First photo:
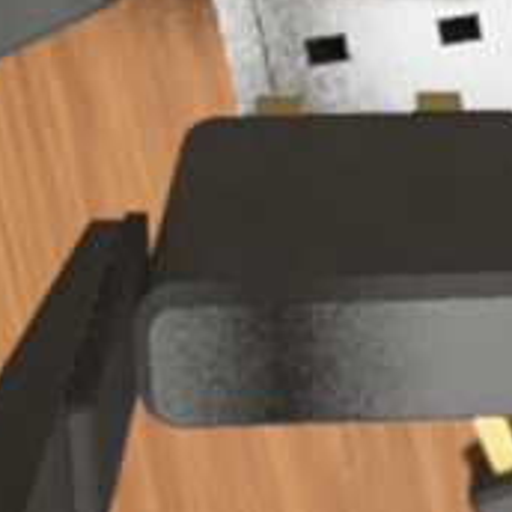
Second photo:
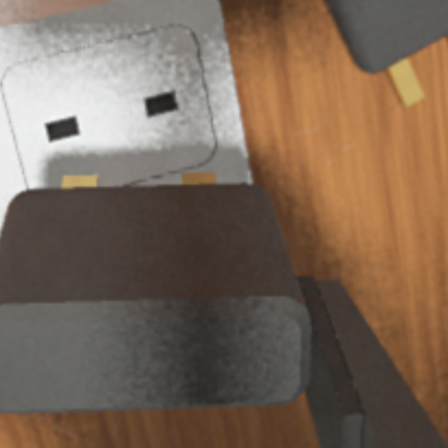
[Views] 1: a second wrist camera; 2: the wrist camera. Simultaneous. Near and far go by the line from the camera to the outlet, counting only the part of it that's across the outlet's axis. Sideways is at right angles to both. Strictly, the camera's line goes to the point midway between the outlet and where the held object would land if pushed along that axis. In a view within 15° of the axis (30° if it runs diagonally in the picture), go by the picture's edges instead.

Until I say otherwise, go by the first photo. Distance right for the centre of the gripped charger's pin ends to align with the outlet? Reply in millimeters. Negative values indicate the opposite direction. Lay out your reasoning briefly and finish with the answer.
Tip at (359, 104), outlet at (392, 39)
Gap along the axis ≈ 30.6 mm
Pushed straight in, it lands at (386, 38)
Its miss has a component of 6.5 px left
Scale that way ≈ 6.18 px/mm
Offset = 6.5 / 6.18 = 1.1 mm
Final answer: 1.1
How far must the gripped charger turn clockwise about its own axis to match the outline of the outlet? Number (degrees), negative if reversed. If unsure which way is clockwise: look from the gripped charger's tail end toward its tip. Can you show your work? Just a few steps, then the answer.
Across its tip, its midline runs from (257, 107) to (460, 101)
Matched to the outlet, that would run from (260, 124) to (458, 84)
So it's rolled about 10° clockwise
Final answer: -10
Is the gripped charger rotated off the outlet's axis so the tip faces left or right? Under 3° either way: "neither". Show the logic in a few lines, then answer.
Tip at (359, 104)
50 mm back along its center line: (363, 310)
If it were straight, that would be at (289, 274)
The difference has a component of 82.4 px right
At about 9.71 px/mm, that's 82.4 / 9.71 = 8.5 mm
Its tail end leans asin(8.5 / 50) = 10° that way, so its tip points left
Final answer: left
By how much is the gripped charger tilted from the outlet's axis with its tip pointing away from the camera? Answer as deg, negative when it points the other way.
-1
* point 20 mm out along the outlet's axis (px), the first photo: (376, 80)
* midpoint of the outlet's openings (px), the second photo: (112, 116)
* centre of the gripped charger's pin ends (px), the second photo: (139, 182)
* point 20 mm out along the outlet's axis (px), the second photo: (125, 157)
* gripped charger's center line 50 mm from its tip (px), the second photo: (142, 327)
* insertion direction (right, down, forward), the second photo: [-0.18, -0.29, 0.94]
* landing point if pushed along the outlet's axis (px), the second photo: (116, 116)
